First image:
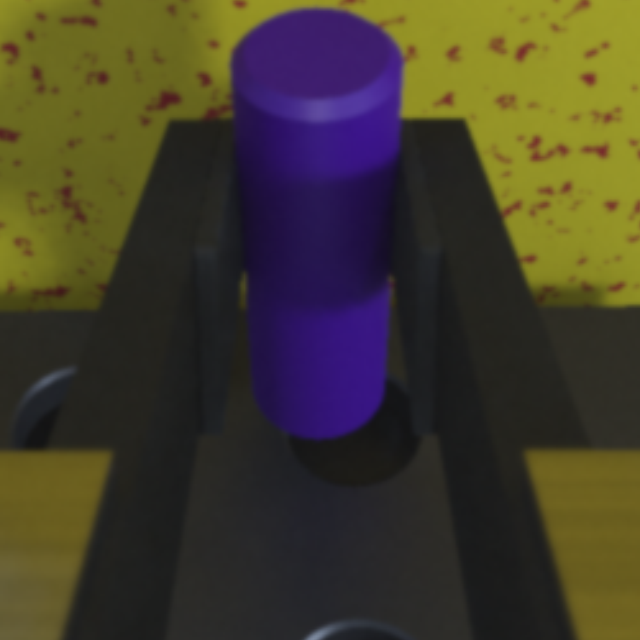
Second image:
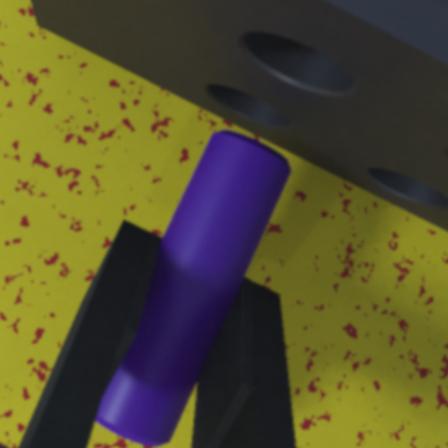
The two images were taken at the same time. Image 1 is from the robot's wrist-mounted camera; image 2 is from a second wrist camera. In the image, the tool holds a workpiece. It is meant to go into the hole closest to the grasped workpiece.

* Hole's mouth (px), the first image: (352, 422)
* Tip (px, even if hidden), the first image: (318, 387)
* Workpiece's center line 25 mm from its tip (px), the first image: (317, 270)
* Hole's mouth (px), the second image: (248, 107)
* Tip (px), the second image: (254, 146)
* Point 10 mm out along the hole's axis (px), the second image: (227, 151)
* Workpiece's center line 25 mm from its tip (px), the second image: (202, 258)
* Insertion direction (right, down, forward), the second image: [0.41, -0.88, 0.24]
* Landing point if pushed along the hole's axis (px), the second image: (266, 119)
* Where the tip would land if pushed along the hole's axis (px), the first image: (318, 412)
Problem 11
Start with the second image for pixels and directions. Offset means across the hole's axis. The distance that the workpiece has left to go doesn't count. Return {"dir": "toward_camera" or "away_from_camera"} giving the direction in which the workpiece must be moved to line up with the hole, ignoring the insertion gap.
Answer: {"dir": "toward_camera"}
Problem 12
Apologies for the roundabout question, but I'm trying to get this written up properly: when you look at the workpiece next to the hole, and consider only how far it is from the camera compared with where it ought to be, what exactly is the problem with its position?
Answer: It's too far from the camera
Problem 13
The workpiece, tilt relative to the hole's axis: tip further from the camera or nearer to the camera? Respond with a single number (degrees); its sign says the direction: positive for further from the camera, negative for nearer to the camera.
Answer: -1
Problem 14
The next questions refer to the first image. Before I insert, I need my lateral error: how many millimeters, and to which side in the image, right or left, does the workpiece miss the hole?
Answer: 4.9 mm, left
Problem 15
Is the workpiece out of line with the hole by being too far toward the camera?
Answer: No
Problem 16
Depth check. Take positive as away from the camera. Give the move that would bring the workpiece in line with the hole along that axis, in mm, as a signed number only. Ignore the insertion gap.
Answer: -1.4
